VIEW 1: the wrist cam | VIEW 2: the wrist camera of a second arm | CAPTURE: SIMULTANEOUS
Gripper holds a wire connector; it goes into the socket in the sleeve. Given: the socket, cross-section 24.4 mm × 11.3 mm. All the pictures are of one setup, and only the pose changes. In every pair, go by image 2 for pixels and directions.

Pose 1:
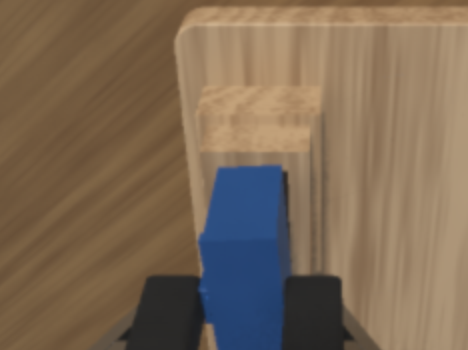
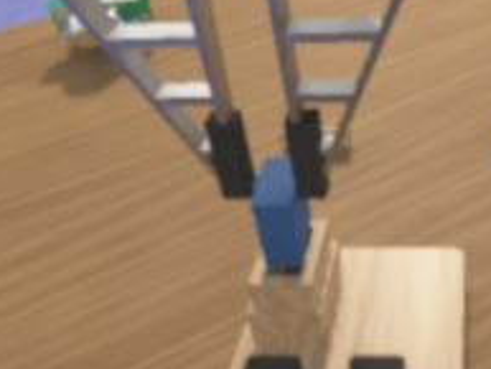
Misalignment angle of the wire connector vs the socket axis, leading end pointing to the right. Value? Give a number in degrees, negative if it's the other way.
0
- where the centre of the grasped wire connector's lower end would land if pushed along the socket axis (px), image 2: (290, 245)

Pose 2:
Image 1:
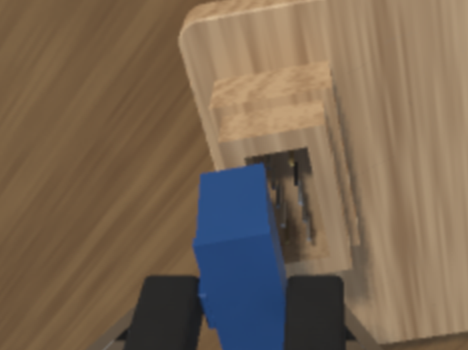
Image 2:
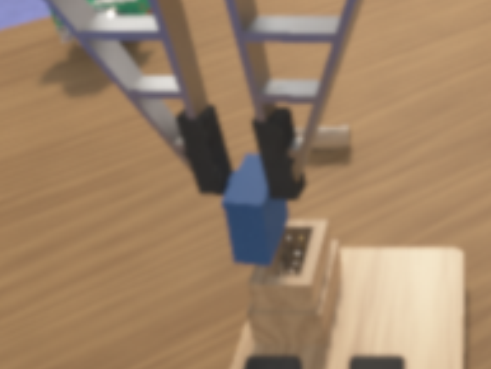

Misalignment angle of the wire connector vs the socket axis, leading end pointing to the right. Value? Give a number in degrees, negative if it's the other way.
-4
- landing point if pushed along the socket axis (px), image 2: (264, 249)

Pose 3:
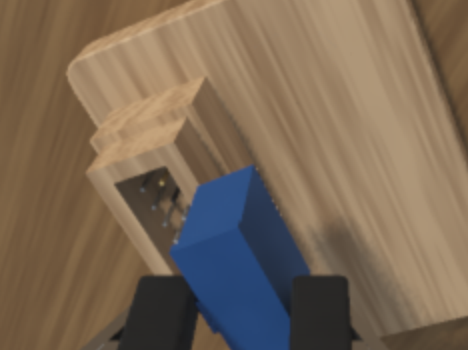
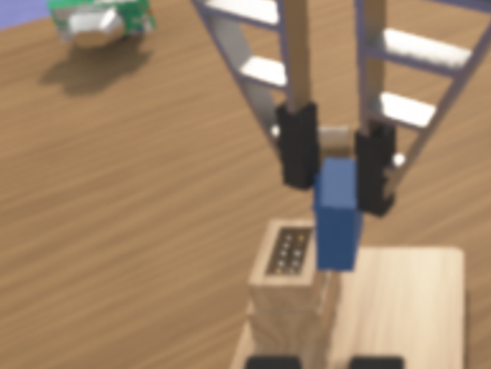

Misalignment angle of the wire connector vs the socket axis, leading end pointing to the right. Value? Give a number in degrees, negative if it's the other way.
-6
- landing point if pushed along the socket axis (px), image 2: (342, 257)

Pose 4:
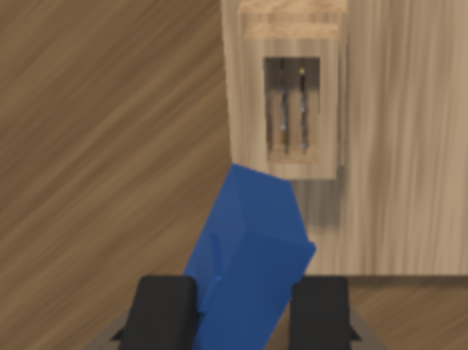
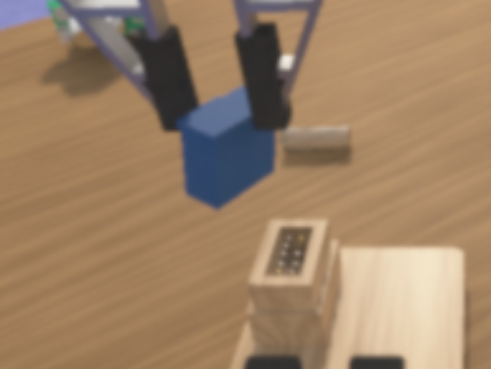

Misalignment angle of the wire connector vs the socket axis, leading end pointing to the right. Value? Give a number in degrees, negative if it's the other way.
-10
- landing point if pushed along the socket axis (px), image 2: (252, 268)
